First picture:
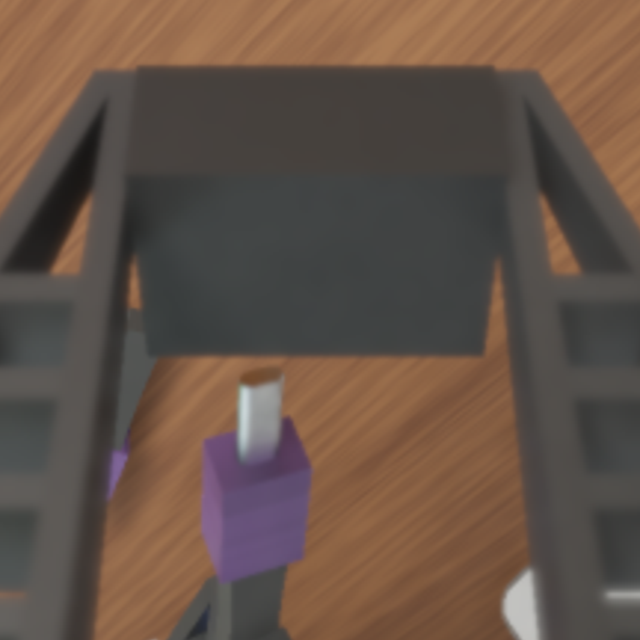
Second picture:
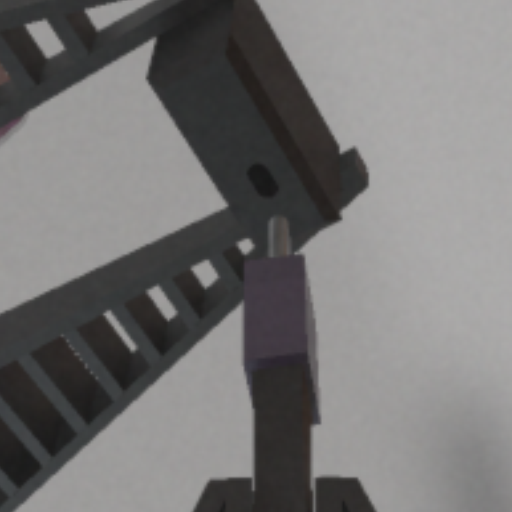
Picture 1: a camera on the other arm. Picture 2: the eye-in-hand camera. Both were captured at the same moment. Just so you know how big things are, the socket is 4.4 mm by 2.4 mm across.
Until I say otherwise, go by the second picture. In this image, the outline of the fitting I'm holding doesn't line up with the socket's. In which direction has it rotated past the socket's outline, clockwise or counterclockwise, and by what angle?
Clockwise, 20°.
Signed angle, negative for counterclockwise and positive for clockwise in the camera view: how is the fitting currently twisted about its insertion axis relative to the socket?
20°
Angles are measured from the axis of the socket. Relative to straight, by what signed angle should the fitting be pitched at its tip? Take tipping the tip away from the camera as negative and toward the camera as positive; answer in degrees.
-3°
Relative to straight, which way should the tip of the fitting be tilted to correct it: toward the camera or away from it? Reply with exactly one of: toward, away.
away
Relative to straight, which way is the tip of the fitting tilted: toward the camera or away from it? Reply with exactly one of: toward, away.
toward
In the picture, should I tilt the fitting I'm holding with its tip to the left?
No
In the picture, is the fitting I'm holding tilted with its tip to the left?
Yes
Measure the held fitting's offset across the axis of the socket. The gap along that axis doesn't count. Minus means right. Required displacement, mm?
2.1 mm
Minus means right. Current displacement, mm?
-2.1 mm
